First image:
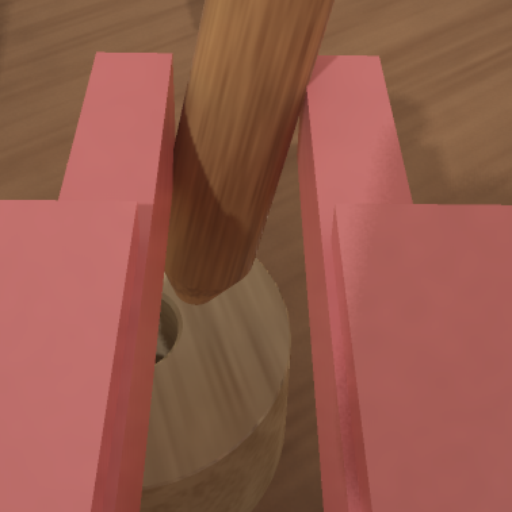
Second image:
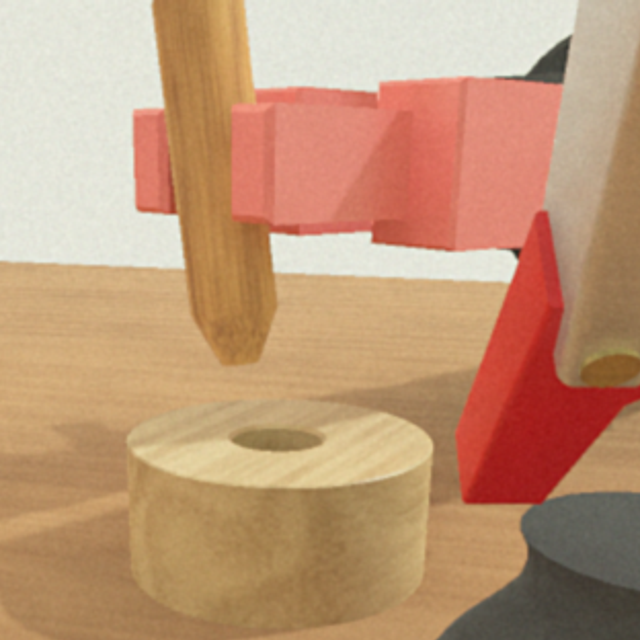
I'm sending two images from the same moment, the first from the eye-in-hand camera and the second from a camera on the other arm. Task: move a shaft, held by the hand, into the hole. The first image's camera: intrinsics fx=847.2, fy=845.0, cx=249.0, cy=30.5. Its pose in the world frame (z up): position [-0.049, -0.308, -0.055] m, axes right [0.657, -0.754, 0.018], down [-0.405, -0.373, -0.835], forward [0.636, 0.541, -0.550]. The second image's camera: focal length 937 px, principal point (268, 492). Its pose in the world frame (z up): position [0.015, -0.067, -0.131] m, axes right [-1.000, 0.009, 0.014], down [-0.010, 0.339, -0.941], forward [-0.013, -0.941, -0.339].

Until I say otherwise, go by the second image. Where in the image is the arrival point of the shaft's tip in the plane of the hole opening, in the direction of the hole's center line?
(240, 423)

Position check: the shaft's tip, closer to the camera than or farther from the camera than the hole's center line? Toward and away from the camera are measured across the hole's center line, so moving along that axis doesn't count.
farther

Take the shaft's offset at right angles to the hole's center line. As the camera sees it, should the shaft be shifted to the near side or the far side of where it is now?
the near side

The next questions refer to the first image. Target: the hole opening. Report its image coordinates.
(130, 327)

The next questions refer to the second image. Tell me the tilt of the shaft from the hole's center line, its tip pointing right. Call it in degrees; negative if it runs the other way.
7

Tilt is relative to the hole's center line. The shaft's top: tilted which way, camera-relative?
Away from the camera.

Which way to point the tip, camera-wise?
Away from the camera.

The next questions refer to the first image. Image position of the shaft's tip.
(194, 287)

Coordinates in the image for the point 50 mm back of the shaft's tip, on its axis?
(257, 45)

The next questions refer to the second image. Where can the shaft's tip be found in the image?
(240, 364)

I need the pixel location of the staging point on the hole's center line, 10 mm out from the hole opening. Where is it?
(278, 383)

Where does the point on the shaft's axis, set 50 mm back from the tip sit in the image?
(207, 81)

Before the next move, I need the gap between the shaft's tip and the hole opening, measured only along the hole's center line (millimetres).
11.5 mm

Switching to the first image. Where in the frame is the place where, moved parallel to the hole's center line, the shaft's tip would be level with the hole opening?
(195, 331)

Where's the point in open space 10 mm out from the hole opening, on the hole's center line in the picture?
(126, 289)

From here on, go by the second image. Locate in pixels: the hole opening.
(277, 437)

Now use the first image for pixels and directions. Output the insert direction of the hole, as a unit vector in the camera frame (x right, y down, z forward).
[-0.02, 0.83, 0.55]

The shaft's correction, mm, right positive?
-11.2 mm

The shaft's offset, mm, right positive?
11.2 mm
